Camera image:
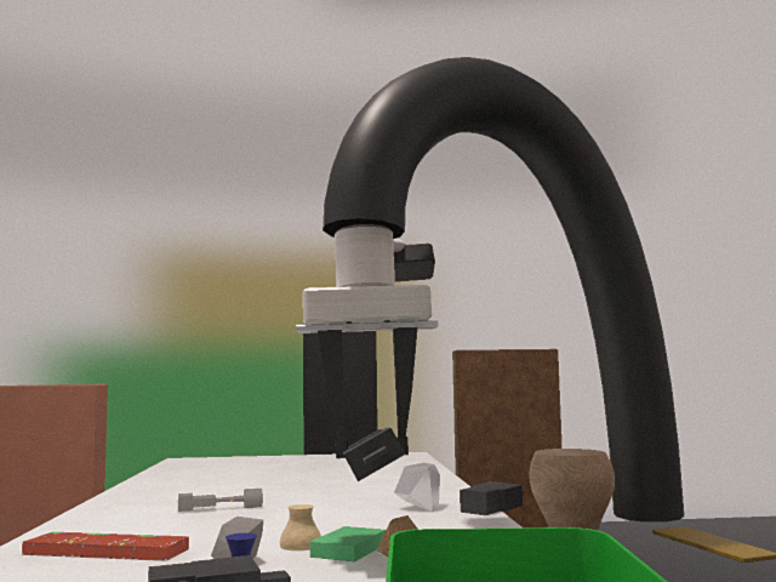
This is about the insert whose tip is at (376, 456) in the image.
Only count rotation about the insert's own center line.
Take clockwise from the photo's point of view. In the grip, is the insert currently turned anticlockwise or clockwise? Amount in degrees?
anticlockwise, 27°
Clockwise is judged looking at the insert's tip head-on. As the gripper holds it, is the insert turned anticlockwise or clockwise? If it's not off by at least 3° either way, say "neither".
anticlockwise
